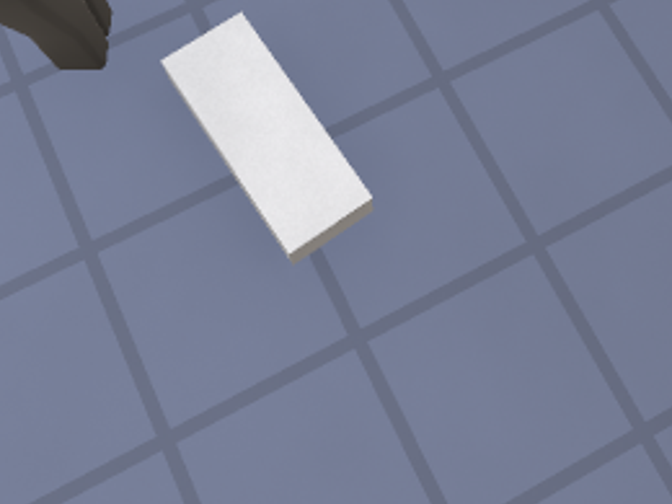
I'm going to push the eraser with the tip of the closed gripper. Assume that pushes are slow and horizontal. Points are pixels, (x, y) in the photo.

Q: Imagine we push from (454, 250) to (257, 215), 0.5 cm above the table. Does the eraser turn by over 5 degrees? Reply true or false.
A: true
